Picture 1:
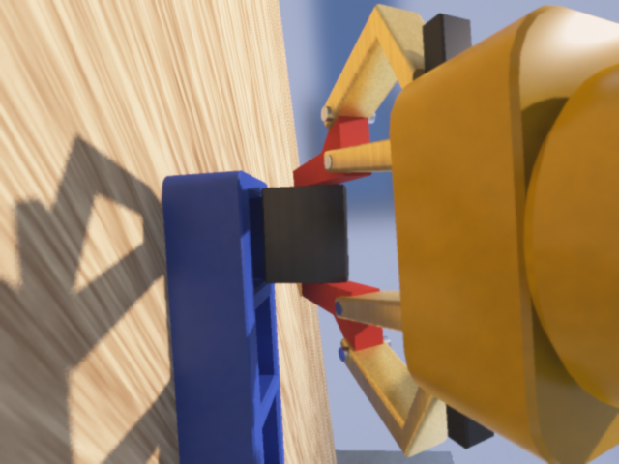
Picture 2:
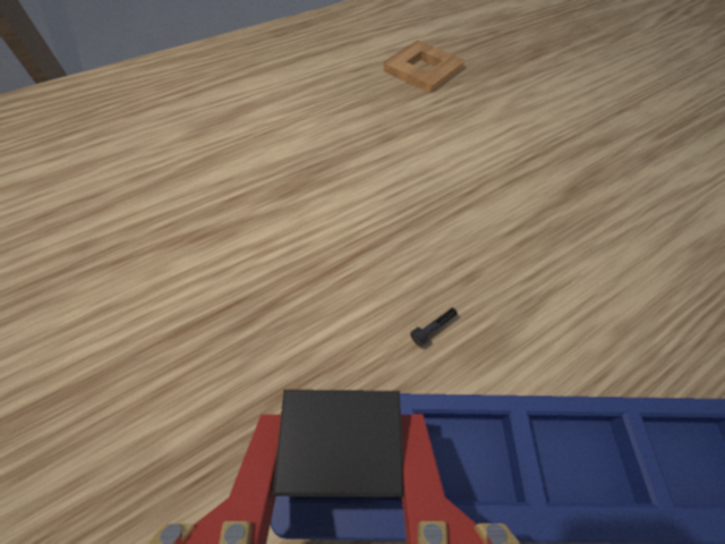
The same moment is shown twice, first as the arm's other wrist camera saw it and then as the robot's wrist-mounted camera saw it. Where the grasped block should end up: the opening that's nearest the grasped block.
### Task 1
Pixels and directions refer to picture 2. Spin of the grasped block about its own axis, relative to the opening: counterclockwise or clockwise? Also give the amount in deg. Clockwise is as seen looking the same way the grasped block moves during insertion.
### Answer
Counterclockwise, 1°
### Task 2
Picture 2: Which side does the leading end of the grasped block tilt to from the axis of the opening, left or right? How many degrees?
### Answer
Left, 1°
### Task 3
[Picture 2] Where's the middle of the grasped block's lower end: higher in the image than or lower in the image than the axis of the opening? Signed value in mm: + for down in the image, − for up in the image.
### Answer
-0.1
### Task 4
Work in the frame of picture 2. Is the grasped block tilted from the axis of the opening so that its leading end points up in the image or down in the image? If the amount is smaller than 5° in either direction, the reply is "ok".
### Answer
ok
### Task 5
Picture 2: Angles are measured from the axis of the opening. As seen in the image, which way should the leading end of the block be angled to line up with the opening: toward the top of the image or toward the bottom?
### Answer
bottom
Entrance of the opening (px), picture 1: (261, 239)
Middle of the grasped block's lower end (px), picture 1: (271, 234)
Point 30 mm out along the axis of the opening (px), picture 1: (332, 236)
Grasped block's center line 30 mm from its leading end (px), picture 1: (343, 232)
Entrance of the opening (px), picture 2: (347, 452)
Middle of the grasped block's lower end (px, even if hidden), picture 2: (341, 450)
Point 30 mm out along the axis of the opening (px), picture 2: (345, 439)
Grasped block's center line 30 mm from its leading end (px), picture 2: (340, 439)
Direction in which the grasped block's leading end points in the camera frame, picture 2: [-0.04, 0.51, 0.86]
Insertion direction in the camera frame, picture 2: [-0.02, 0.54, 0.84]
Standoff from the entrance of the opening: 4.4 mm
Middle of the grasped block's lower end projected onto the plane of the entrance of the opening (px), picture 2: (341, 452)
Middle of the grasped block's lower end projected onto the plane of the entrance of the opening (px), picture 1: (261, 234)
